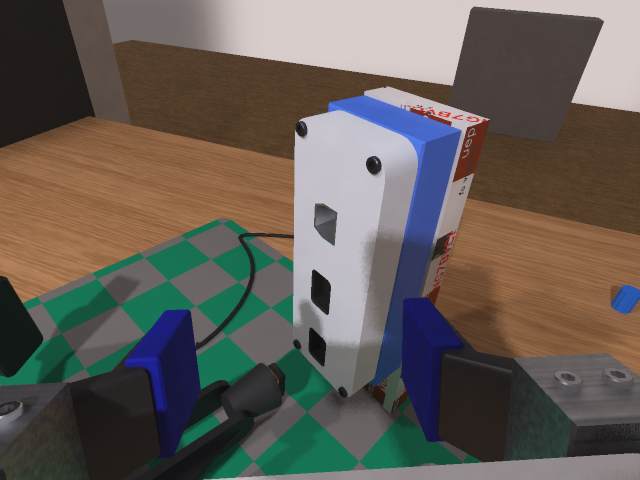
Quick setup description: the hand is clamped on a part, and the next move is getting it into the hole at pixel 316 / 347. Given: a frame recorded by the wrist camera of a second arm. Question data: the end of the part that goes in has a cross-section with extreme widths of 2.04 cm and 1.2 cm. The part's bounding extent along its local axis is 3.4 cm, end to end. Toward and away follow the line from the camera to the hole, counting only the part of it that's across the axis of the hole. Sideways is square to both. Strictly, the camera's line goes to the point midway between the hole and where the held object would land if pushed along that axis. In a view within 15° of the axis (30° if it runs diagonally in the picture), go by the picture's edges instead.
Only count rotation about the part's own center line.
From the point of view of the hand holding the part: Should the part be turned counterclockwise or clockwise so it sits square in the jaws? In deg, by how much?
0°
